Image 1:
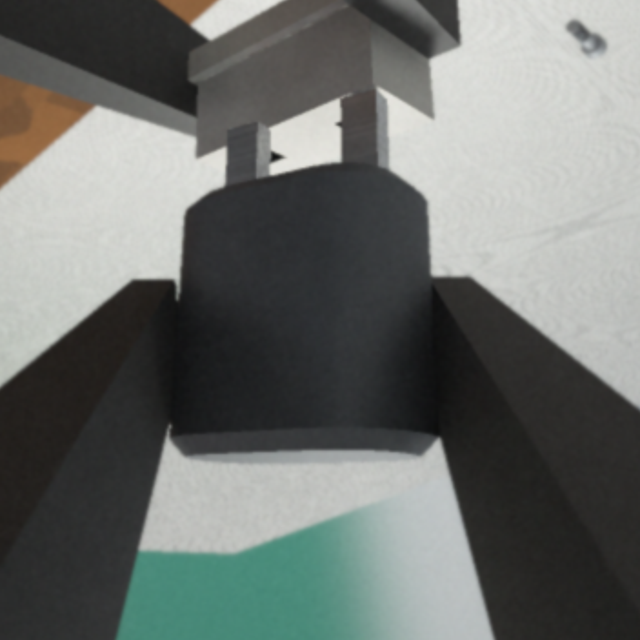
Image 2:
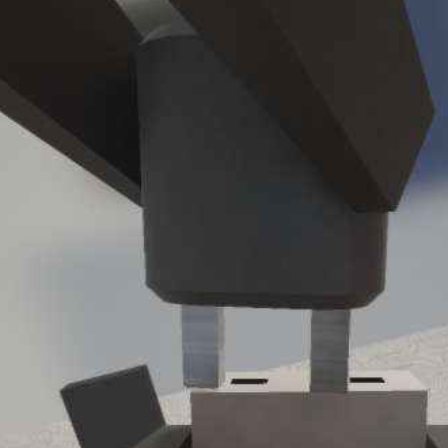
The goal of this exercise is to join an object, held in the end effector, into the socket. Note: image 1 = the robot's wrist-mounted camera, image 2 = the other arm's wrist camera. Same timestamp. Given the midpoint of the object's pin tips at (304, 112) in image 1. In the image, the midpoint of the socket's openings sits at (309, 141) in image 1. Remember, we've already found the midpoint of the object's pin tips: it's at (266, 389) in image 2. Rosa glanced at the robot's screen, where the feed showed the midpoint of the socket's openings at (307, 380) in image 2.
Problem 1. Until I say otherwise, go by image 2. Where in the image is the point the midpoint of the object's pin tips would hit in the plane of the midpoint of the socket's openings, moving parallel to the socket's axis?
(266, 393)
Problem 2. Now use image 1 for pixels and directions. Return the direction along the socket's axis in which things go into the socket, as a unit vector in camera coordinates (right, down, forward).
[-0.01, -0.93, 0.36]
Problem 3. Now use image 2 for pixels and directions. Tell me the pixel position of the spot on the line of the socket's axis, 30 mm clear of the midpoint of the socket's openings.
(307, 216)
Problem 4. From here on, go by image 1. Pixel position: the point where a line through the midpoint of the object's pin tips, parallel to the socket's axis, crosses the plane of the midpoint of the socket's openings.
(304, 108)
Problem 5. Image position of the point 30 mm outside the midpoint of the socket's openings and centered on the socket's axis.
(312, 305)
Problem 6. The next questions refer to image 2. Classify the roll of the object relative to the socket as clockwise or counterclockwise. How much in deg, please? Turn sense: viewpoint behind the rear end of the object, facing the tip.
Clockwise, 10°
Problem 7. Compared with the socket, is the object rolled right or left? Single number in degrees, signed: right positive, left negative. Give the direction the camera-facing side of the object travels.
-10
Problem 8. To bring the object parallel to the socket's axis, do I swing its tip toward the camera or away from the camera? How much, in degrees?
Toward, 1°
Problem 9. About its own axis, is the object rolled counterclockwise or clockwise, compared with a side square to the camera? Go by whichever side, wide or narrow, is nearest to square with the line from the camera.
Clockwise
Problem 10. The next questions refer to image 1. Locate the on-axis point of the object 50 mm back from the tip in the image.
(300, 425)
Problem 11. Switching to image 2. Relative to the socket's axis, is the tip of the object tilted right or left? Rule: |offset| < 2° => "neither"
neither
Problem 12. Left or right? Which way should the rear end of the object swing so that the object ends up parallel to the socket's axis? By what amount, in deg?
Left, 1°
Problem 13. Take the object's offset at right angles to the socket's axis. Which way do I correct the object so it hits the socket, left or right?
right
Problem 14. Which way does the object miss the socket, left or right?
left
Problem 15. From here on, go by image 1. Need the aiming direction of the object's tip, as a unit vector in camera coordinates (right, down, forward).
[0.01, -0.93, 0.36]
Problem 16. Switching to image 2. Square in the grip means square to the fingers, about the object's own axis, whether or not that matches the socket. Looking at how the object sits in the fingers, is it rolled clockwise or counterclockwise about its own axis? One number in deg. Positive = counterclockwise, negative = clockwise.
+31
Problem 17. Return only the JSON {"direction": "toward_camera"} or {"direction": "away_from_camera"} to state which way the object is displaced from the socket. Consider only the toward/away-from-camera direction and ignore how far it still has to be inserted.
{"direction": "toward_camera"}
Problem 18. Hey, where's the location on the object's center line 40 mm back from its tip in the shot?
(267, 143)
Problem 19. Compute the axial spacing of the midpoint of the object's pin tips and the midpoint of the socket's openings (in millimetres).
0.8 mm
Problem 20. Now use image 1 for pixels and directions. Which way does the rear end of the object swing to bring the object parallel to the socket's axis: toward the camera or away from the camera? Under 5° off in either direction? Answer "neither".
neither
